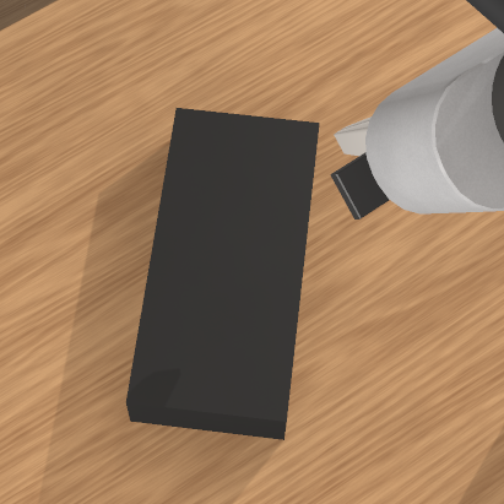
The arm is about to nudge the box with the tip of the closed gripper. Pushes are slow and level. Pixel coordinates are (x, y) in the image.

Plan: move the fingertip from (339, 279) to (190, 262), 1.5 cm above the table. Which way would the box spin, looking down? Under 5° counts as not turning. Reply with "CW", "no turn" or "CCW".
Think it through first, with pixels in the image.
In the image, it goes mostly left.
The center of mass is at (228, 267).
The push's line passes through the center of mass.
Pushing left, through the center of mass, slides it with almost no turn.
Answer: no turn
